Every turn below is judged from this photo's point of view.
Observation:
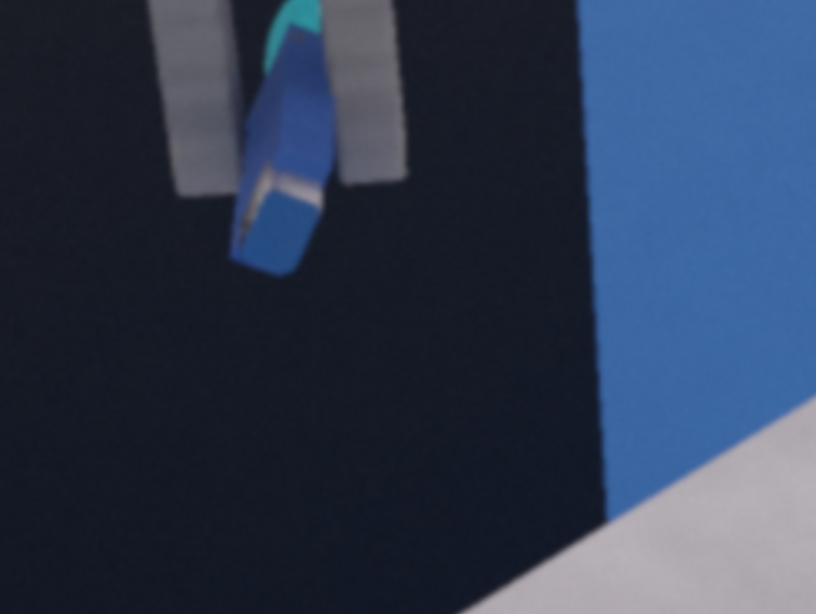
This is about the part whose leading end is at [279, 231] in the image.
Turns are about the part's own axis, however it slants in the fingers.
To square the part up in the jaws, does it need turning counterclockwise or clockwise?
Counterclockwise
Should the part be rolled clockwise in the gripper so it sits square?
No
